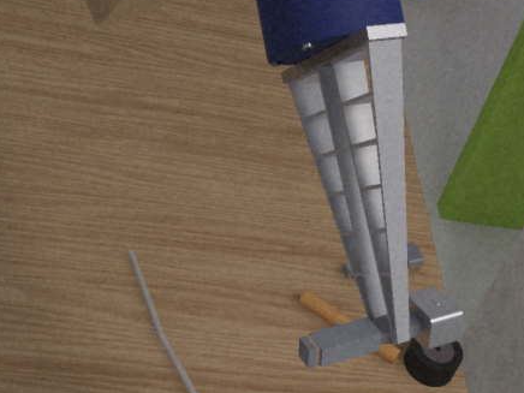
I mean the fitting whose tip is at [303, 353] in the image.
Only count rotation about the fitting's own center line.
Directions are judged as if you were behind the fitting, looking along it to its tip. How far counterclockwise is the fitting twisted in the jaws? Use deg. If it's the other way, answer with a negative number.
31
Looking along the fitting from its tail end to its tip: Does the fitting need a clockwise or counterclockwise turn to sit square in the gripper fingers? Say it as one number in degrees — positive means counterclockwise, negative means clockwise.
-31
